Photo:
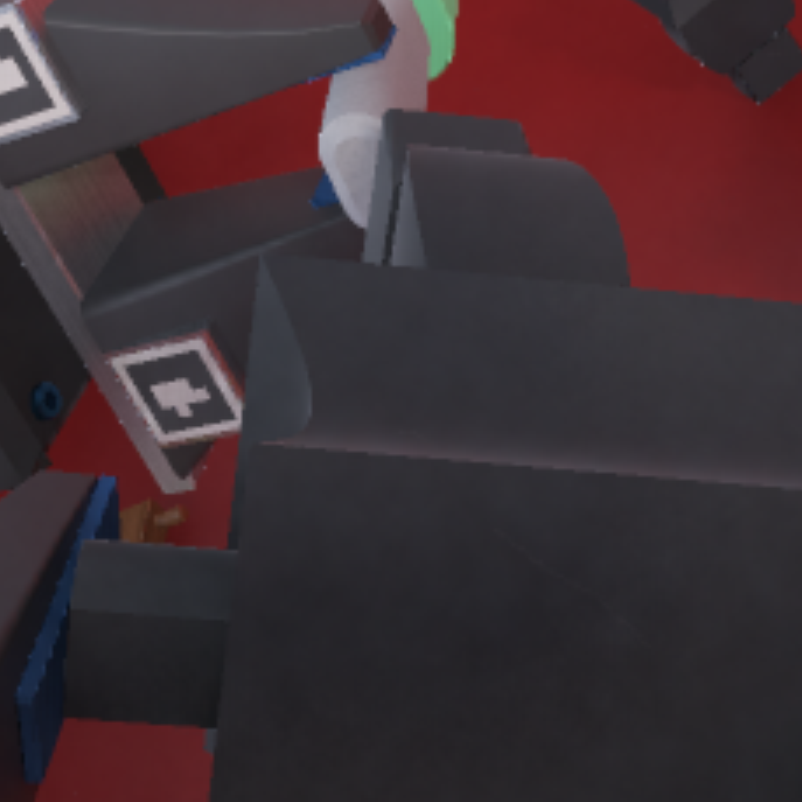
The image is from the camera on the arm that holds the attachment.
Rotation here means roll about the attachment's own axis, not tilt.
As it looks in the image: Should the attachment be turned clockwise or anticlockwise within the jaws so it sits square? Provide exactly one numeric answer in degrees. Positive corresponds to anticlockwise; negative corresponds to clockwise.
6
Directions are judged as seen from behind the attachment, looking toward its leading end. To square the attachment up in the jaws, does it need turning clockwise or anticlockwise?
Anticlockwise
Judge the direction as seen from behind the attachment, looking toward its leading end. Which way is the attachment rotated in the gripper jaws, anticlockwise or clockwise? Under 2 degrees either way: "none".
Clockwise
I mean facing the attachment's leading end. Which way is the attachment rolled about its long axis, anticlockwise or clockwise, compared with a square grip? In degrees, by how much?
Anticlockwise, 6 degrees
